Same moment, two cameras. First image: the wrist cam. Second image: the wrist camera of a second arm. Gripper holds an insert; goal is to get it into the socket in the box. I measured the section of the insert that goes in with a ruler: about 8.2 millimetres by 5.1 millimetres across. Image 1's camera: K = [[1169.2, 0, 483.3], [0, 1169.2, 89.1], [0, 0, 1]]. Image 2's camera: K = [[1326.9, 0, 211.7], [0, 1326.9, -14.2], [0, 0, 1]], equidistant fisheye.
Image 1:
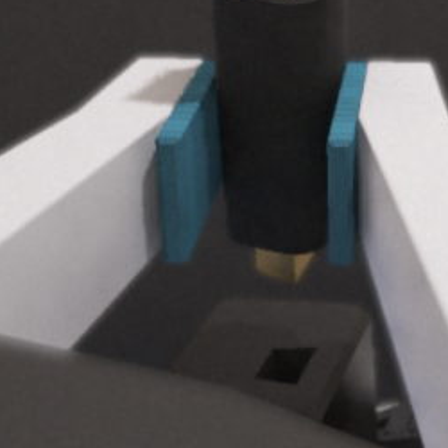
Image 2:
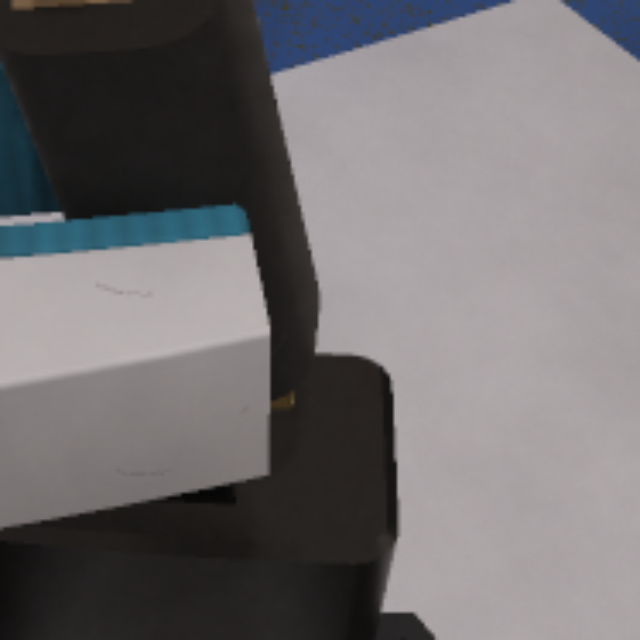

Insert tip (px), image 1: (288, 262)
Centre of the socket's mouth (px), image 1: (285, 364)
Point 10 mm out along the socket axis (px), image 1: (278, 287)
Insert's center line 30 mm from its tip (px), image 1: (280, 36)
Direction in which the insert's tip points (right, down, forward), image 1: [-0.06, 0.86, 0.50]
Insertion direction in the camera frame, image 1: [0.03, 0.95, 0.30]
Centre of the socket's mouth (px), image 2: (182, 474)
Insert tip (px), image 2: (242, 383)
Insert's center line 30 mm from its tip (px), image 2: (143, 73)
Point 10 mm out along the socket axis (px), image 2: (183, 391)
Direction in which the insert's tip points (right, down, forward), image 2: [0.20, 0.77, 0.60]
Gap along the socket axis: 11.1 mm
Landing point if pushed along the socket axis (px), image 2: (237, 477)
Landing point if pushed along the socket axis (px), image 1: (295, 346)
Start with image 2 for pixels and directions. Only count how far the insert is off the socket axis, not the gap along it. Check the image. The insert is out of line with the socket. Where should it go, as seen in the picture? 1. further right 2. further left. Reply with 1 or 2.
2
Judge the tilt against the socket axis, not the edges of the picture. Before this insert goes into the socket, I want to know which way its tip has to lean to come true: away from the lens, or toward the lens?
Toward the lens
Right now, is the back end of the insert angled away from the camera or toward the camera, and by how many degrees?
Toward the camera, 6 degrees
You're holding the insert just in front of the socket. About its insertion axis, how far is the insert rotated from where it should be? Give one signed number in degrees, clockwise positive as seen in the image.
+5°
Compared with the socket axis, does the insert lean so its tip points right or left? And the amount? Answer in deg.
Right, 12 degrees
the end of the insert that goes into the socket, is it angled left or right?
right
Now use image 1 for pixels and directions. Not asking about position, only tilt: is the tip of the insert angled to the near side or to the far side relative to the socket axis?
Far side
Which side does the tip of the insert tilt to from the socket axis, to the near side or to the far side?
Far side
